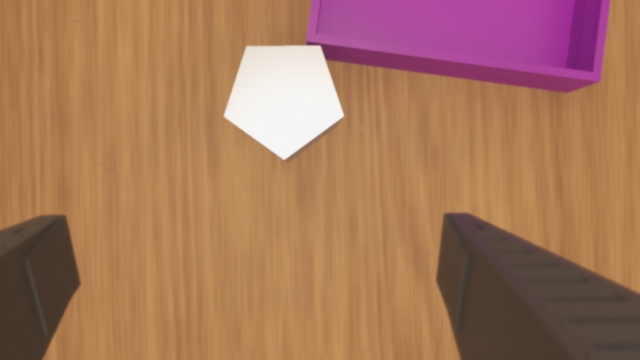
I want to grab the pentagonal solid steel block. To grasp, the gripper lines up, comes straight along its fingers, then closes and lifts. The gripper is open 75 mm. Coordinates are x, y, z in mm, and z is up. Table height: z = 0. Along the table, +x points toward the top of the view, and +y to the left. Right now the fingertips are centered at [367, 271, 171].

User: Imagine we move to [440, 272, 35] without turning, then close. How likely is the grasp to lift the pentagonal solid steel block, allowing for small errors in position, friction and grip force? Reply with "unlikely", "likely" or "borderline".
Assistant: borderline
